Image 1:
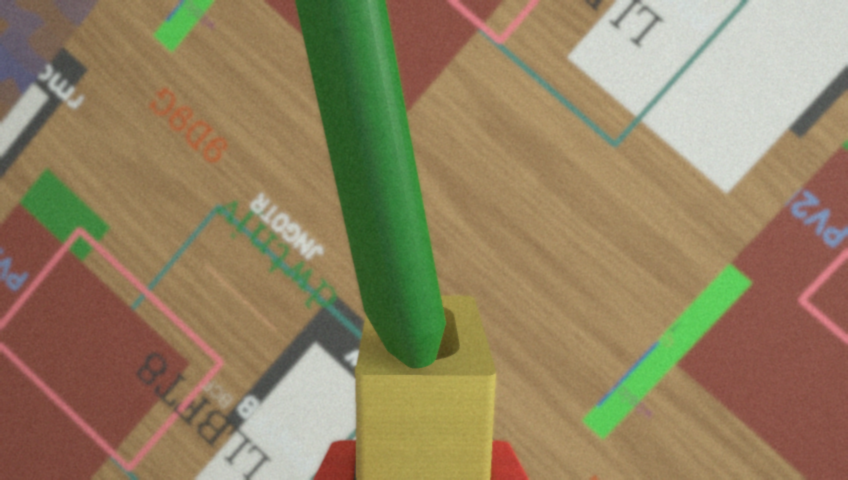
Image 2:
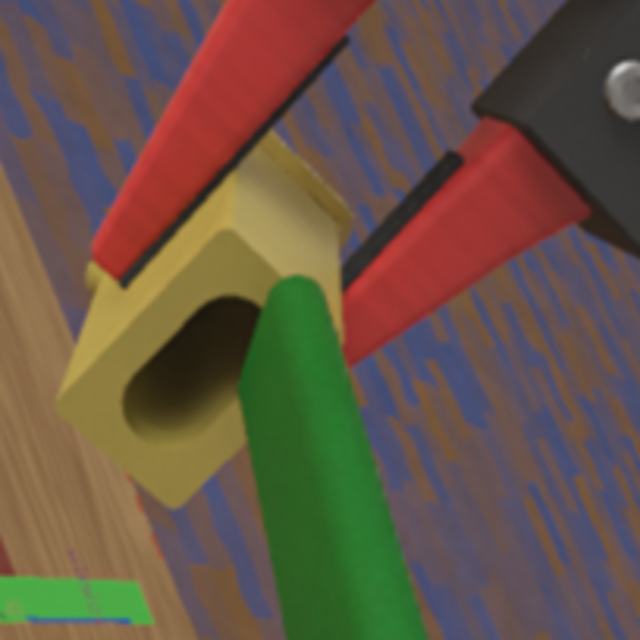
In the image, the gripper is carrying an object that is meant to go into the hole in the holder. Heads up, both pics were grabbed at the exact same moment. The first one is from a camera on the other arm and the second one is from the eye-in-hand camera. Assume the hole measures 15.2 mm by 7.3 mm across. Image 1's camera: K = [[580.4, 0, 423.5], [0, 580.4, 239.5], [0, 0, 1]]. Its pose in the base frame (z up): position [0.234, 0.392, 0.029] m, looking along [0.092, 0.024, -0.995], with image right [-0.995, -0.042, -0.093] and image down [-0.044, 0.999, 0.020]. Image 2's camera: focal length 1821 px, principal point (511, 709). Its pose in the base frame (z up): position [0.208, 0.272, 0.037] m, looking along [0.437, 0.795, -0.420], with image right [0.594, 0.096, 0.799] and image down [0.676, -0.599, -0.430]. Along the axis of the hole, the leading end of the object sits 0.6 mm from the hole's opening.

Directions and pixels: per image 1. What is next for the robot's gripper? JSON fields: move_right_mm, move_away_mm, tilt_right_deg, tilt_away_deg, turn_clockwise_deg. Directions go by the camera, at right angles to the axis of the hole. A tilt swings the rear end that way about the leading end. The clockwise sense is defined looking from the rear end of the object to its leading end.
{"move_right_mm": 1.4, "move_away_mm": 7.5, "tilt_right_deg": 12, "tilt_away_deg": -1, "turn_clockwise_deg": 26}
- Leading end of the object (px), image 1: (410, 353)
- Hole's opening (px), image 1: (423, 328)
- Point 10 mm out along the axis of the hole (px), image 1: (425, 241)
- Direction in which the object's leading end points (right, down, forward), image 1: [0.18, 0.96, 0.23]
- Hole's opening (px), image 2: (199, 373)
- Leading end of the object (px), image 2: (275, 324)
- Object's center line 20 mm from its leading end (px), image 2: (306, 449)
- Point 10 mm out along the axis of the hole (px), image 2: (192, 415)
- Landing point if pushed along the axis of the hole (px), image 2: (275, 321)
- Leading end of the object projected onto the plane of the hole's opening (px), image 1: (410, 359)
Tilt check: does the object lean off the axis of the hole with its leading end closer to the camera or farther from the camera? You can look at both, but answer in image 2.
Closer
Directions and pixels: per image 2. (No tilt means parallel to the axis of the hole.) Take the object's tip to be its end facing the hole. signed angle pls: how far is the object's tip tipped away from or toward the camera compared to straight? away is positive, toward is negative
-8°
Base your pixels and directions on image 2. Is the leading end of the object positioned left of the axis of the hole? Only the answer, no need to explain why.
No
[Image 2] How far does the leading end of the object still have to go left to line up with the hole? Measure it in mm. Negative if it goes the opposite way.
+5.6
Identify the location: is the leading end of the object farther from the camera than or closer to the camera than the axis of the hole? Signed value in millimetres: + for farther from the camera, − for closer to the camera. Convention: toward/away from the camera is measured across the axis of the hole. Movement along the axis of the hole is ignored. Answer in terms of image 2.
-5.2
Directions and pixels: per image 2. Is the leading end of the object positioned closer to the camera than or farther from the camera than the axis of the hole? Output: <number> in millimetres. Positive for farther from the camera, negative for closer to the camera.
-5.2
